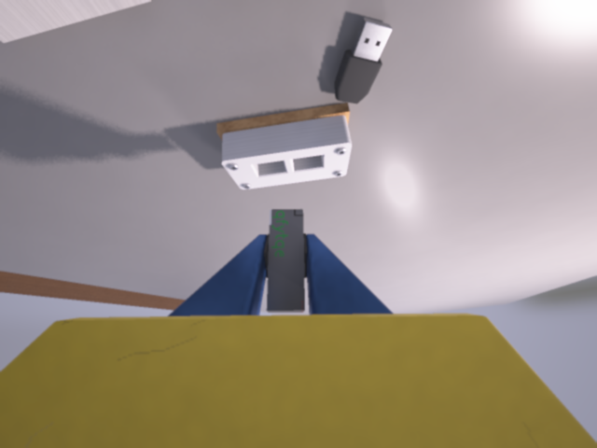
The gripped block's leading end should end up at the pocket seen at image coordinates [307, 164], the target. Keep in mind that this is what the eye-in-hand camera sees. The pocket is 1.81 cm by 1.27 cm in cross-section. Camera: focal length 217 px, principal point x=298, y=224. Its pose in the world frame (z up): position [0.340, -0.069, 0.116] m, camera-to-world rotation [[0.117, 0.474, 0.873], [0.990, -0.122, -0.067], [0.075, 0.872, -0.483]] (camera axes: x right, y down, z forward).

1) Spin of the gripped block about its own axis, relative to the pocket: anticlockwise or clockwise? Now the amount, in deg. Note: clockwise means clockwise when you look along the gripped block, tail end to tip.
6 degrees clockwise
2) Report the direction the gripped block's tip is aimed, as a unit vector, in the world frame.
[-0.18, 0.08, -0.98]
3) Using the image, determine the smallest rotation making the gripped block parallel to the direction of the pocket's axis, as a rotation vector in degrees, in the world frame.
[-5, 0, 1]
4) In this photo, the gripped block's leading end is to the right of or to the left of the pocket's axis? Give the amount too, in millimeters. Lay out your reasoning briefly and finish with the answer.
Tip at x=287, y=212, pocket at x=307, y=164
Gap along the axis ≈ 30.3 mm
Pushed straight in, it lands at x=283, y=164
Its miss has a component of 24.7 px to the left
Scale that way ≈ 1.69 px/mm
Offset = 24.7 / 1.69 = 14.6 mm
So: 14.6 mm left
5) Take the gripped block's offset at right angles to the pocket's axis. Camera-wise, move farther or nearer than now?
Farther
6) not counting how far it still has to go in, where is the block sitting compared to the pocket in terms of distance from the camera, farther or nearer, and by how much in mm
nearer, 2.1 mm
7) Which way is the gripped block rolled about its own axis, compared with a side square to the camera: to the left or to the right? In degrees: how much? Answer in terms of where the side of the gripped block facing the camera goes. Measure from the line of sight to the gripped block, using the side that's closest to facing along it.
3 degrees left
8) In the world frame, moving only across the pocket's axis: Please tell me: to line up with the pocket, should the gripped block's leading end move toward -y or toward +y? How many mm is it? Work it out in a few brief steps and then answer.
Move to the right ≈ 14.6 mm, along [0.05, 1.00, -0.01]
Move further from the camera ≈ 2.1 mm, along [0.98, -0.05, -0.18]
y: 14.6 × 1.0 + 2.1 × -0.05 = 14.5 mm
So: 14.5 mm +y
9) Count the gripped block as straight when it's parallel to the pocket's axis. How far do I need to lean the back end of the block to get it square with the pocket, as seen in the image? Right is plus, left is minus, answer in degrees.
5°
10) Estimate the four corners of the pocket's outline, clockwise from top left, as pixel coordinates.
x=291, y=159, x=323, y=155, x=323, y=167, x=294, y=171
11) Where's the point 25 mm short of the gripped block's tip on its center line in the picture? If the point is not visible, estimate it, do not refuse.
x=286, y=258
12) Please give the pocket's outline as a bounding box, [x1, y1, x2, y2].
[291, 155, 323, 171]
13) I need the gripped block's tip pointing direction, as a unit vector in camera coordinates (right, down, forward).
[-0.01, -0.95, 0.31]
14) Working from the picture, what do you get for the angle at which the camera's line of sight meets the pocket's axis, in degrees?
56
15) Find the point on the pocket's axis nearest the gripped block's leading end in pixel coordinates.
x=313, y=211
